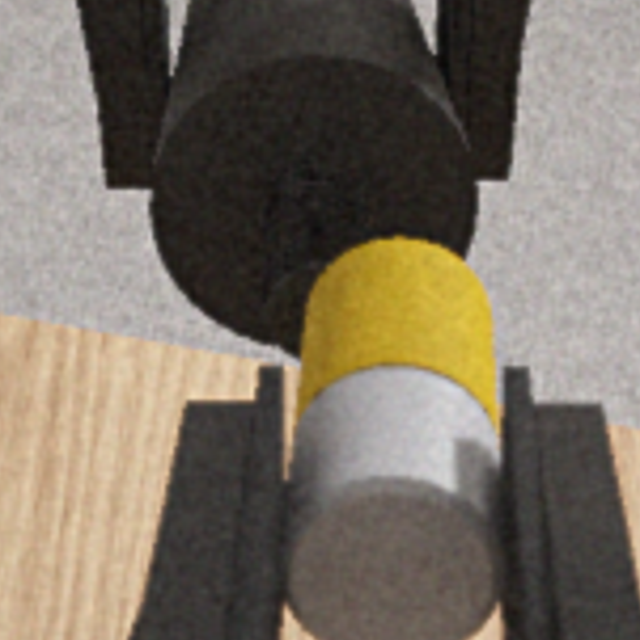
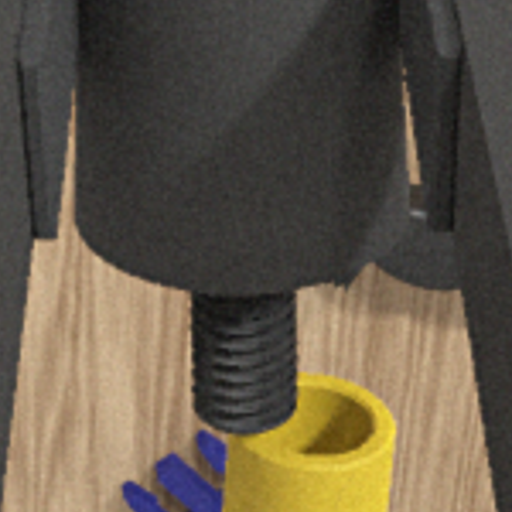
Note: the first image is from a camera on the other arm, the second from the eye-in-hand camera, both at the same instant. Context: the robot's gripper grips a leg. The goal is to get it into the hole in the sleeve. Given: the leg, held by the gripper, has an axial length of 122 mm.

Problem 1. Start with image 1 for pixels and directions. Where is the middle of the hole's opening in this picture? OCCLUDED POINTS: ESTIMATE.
[399, 320]
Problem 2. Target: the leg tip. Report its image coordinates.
[323, 316]
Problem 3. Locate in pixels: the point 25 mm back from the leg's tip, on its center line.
[313, 187]
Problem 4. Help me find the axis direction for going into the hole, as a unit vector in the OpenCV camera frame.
[-0.03, 0.45, -0.89]
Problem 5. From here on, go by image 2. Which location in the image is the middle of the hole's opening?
[312, 417]
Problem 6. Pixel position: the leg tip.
[245, 404]
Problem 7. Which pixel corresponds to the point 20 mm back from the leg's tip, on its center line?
[242, 210]
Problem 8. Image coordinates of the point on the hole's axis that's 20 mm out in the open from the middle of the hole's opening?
[330, 219]
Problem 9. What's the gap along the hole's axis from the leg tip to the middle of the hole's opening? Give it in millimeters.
1 mm
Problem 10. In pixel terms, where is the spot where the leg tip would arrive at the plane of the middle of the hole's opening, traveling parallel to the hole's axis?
[244, 412]
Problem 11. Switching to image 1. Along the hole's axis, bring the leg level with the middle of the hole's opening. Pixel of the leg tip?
[323, 321]
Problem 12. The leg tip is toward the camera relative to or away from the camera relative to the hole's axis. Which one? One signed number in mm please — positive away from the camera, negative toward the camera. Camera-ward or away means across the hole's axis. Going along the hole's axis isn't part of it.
+1
